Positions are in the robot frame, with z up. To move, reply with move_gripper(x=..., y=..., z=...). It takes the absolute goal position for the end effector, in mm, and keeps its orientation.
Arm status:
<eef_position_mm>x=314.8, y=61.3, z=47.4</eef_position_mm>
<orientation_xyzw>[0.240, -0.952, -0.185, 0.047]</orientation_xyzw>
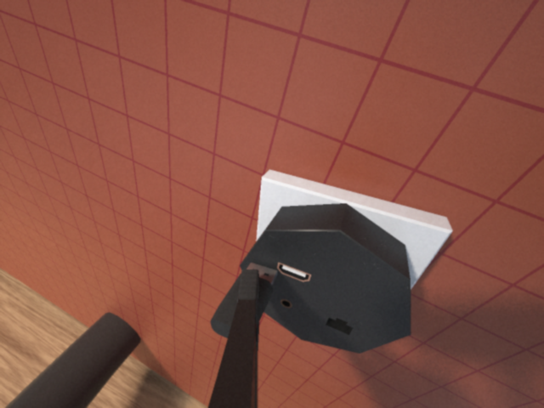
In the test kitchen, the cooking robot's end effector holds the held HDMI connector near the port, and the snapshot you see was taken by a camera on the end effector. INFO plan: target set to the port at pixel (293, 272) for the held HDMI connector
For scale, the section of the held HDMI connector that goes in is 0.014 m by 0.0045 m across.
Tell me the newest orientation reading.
[0.240, -0.952, -0.185, 0.047]
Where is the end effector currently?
x=314.8, y=61.3, z=47.4
